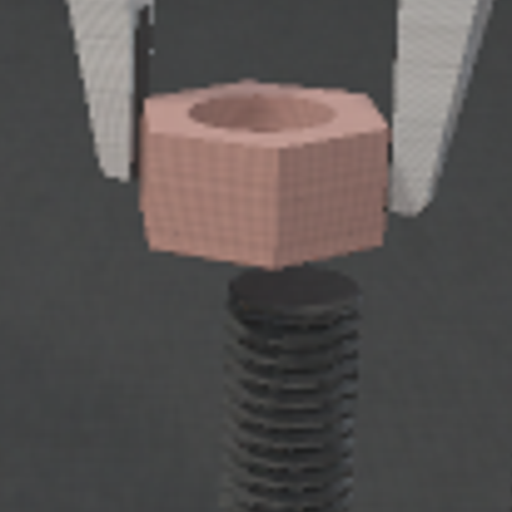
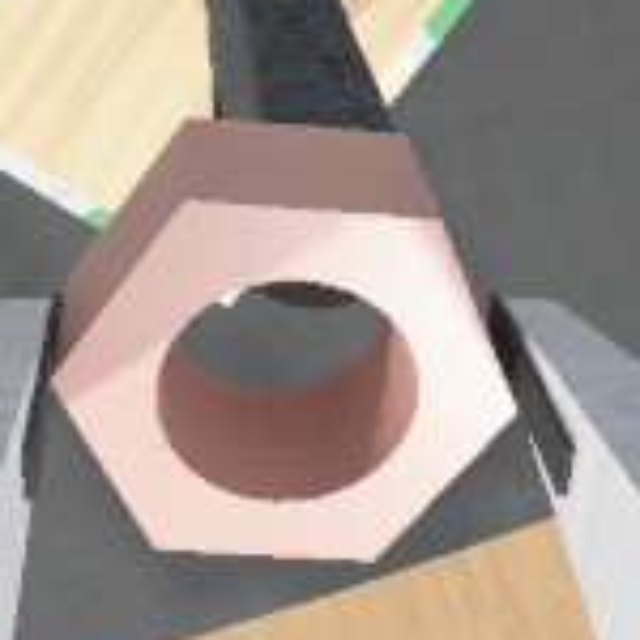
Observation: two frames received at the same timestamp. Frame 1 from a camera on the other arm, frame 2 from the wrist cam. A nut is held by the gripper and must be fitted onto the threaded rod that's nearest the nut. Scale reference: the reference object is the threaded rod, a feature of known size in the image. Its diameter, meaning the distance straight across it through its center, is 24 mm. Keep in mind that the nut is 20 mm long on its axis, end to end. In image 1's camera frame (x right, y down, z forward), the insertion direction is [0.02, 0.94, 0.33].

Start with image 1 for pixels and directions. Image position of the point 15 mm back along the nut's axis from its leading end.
(260, 143)

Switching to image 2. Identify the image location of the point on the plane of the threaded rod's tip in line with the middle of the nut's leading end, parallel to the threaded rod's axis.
(269, 248)

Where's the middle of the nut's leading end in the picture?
(275, 292)

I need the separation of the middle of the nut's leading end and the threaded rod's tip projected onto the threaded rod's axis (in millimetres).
10.8

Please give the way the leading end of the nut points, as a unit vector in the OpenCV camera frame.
[0.00, -0.50, 0.87]

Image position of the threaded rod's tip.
(323, 222)

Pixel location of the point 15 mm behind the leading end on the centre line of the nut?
(284, 366)

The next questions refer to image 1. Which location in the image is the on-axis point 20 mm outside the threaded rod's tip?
(300, 175)

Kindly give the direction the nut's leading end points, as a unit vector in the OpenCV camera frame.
[0.03, 0.94, 0.34]

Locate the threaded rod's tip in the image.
(294, 285)

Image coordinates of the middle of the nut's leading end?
(258, 226)

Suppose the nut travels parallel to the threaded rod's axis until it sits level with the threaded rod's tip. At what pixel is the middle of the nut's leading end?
(255, 285)

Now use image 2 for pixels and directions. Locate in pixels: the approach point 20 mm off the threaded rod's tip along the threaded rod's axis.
(342, 306)
